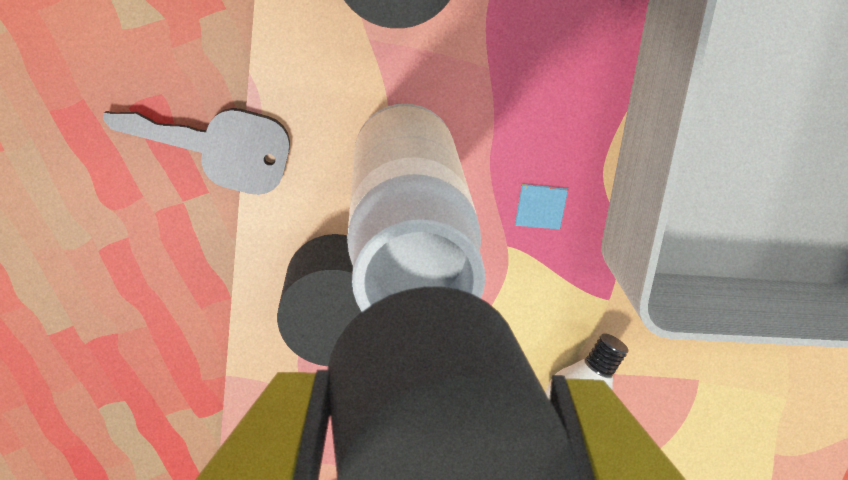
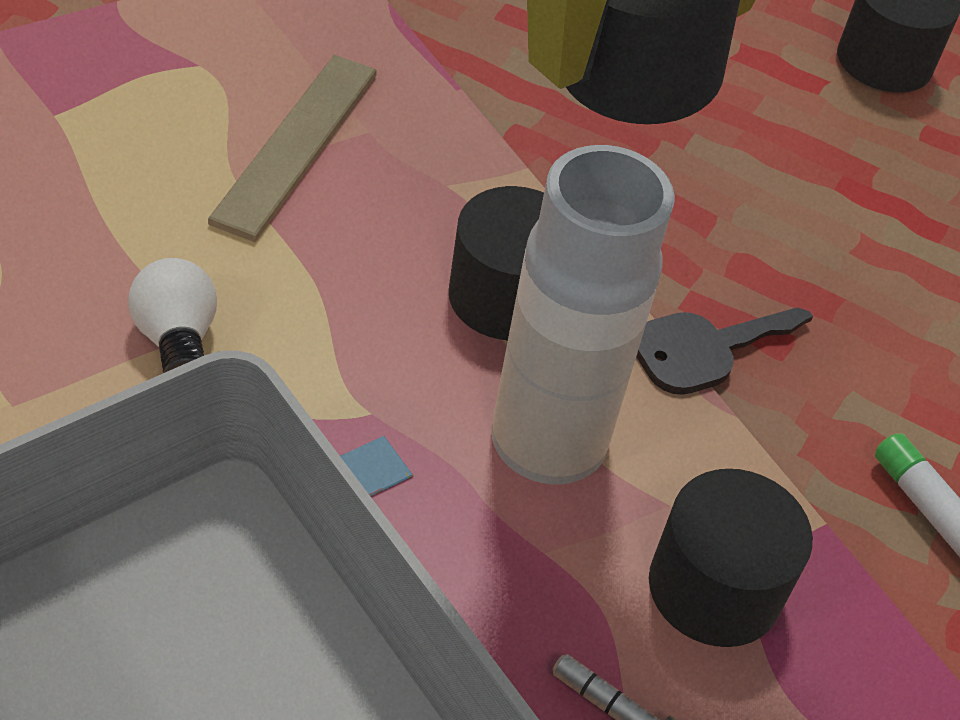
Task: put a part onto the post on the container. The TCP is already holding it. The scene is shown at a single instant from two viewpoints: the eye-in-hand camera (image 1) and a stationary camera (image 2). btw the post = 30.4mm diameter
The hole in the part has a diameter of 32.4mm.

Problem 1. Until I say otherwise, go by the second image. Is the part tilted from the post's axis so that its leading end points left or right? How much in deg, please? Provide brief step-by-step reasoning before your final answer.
Leading end at (640, 64)
10 mm back along its center line: (645, 29)
If it were straight, that would be at (649, 27)
The difference has a component of 3.4 px left
At about 4.74 px/mm, that's 3.4 / 4.74 = 0.7 mm
Its rear end leans asin(0.7 / 10) = 4° that way, so its leading end points right
Answer: 4° right

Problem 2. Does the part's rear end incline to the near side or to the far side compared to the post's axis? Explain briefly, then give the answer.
Leading end at (640, 64)
10 mm back along its center line: (645, 29)
If it were straight, that would be at (649, 27)
The difference has a component of 2.6 px to the near side
At about 2.9 px/mm, that's 2.6 / 2.9 = 0.9 mm
Its rear end leans asin(0.9 / 10) = 5° that way, so its leading end points to the far side
Answer: near side

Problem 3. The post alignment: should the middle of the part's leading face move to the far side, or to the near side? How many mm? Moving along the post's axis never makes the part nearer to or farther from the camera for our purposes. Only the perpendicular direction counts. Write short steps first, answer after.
The second image: leading end at (640, 64), post at (611, 187)
The first image: leading end at (424, 372), post at (419, 282)
Let g be the gap along the axis, d the offset away from the second image's camera, and s the offset to the right in the second image
s ≈ -0.2 mm
In the second image it looks 27.1 mm out along the axis: 0.74 g + 0.68 d = 27.1
In the first image it looks -0.9 mm across the axis (right is positive): -0.86 d - 0.52 s = -0.9
Solving: g = 35.5 mm, d = 1.2 mm
Answer: 1.2 mm to the near side

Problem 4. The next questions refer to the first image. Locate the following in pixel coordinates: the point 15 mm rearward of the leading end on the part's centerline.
(439, 420)

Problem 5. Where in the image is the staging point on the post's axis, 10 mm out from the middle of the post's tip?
(421, 303)

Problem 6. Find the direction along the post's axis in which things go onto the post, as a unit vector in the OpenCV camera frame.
[-0.06, -0.40, 0.91]

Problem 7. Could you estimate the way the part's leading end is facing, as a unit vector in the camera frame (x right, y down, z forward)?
[-0.17, -0.40, 0.90]

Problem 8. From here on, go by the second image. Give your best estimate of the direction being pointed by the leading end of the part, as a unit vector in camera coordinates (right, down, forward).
[-0.02, 0.58, 0.82]

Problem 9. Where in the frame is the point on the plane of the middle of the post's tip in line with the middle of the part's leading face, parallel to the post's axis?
(611, 183)

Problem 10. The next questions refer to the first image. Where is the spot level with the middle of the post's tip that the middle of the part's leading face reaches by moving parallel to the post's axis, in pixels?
(415, 286)

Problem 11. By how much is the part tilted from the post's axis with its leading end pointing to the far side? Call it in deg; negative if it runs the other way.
-1
